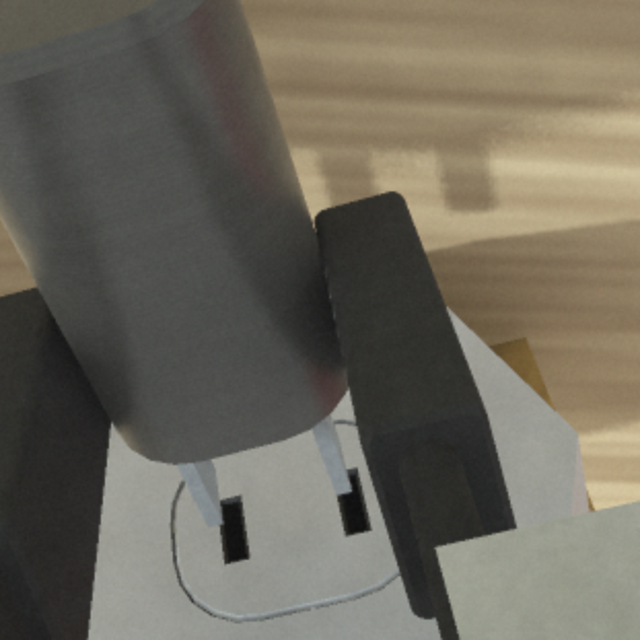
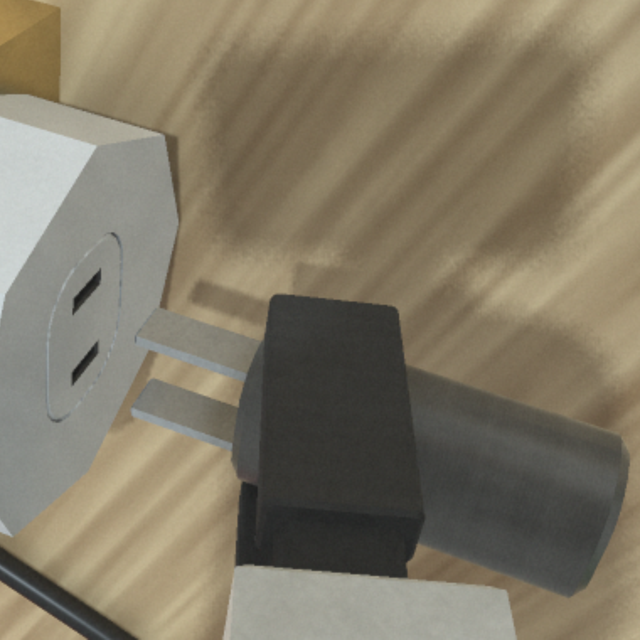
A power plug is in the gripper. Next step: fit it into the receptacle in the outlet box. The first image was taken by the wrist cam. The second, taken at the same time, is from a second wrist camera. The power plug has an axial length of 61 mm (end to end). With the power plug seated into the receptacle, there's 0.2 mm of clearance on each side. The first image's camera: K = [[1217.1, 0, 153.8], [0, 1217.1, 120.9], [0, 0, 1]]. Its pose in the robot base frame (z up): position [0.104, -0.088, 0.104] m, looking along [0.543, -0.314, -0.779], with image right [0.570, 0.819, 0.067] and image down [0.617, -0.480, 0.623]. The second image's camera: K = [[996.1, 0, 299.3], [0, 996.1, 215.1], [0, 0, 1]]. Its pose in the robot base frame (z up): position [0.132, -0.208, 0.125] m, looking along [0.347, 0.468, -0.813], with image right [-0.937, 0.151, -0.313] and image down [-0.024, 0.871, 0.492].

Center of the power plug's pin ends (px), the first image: (275, 483)
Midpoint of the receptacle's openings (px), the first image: (291, 515)
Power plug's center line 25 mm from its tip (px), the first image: (205, 321)
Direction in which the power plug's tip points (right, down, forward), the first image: [0.30, 0.73, 0.61]
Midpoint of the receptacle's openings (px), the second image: (86, 327)
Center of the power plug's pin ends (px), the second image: (142, 361)
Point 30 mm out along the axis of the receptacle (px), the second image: (294, 398)
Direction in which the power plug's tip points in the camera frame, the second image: [-0.94, -0.28, 0.19]
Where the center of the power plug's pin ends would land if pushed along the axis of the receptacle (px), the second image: (77, 339)
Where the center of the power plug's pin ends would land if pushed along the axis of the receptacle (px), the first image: (297, 534)
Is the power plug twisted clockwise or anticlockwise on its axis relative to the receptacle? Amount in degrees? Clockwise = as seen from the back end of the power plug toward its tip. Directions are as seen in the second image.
1° anticlockwise
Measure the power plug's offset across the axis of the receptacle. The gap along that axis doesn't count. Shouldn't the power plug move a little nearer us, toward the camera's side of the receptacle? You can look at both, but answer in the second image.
No
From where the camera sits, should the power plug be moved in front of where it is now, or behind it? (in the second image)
behind
